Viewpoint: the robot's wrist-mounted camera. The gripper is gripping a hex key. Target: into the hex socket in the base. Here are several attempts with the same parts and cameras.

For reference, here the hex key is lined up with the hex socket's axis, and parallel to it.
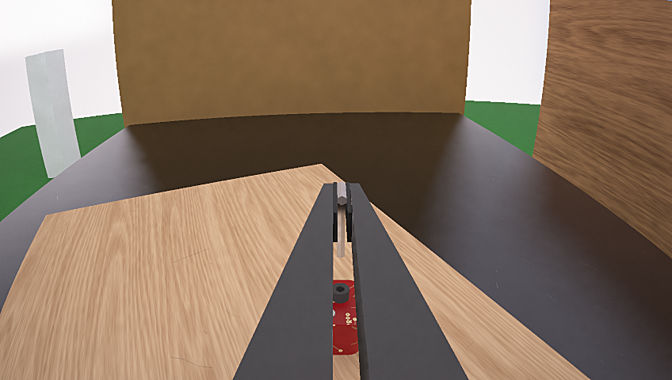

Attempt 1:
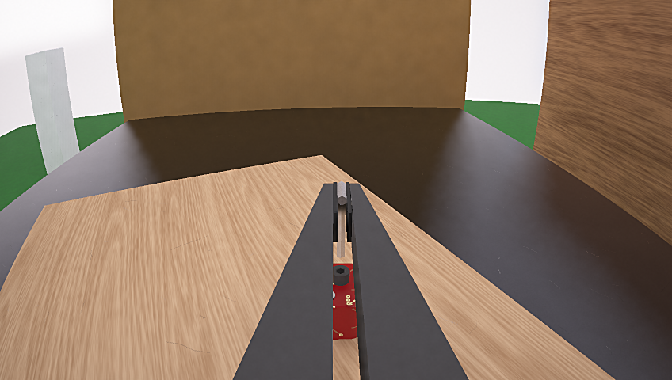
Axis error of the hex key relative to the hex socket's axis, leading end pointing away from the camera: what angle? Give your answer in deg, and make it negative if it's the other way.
0
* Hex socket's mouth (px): (340, 270)
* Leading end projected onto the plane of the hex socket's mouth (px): (340, 273)
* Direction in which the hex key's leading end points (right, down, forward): [0.00, 0.91, 0.41]
